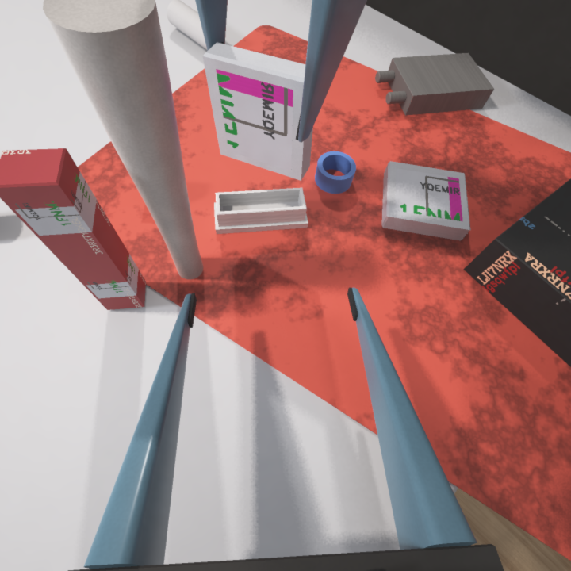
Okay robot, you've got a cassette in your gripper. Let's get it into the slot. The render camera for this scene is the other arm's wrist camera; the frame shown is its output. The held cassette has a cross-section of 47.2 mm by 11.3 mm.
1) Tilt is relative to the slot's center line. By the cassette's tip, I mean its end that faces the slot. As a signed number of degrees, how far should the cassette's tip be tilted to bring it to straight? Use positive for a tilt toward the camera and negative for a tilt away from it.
-3°
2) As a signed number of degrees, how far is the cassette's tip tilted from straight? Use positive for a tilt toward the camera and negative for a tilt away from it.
+3°
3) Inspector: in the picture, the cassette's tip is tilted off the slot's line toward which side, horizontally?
Right
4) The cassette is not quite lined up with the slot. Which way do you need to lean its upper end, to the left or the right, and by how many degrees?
To the right, 3°
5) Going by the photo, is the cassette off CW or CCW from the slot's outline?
It's off 33° CW.
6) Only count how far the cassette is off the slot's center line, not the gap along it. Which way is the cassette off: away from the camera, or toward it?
away
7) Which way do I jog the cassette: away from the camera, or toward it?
toward
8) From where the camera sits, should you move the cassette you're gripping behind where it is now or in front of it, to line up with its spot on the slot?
In front
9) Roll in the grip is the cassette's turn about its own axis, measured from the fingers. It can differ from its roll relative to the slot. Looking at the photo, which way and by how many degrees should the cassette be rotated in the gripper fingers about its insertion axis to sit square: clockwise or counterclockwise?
clockwise, 18°
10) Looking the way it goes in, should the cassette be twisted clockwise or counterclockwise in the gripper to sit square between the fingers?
It should be twisted clockwise in the gripper.
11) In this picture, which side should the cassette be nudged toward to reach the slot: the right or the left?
It should be nudged toward the left.
